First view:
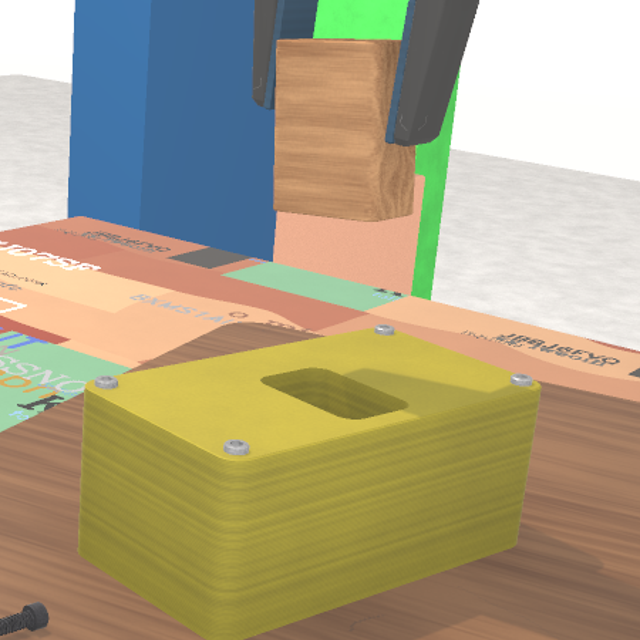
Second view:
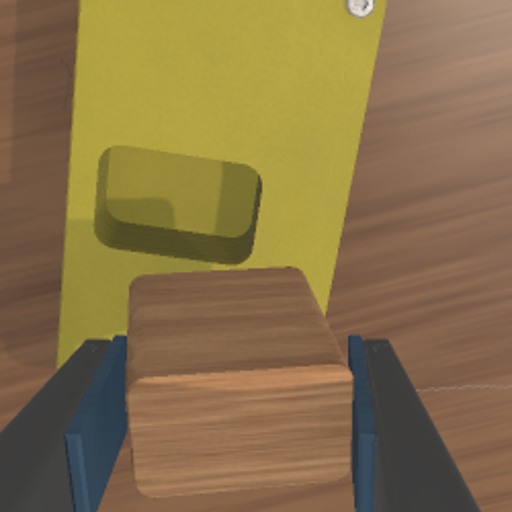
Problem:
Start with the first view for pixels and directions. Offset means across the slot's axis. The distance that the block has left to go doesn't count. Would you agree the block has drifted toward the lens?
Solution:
No
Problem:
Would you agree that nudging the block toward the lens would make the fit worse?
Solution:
No
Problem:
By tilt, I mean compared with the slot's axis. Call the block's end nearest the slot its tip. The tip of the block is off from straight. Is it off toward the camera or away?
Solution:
toward
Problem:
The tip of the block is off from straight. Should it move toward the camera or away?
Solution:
away
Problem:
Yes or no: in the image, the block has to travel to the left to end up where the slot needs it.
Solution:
No
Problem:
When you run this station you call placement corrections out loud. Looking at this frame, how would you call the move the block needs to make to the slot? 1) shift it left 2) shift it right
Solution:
2
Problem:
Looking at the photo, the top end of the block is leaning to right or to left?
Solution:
left
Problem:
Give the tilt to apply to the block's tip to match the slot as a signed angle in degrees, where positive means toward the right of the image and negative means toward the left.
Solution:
-4°
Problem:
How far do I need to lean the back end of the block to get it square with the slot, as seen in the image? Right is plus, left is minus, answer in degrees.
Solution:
4°
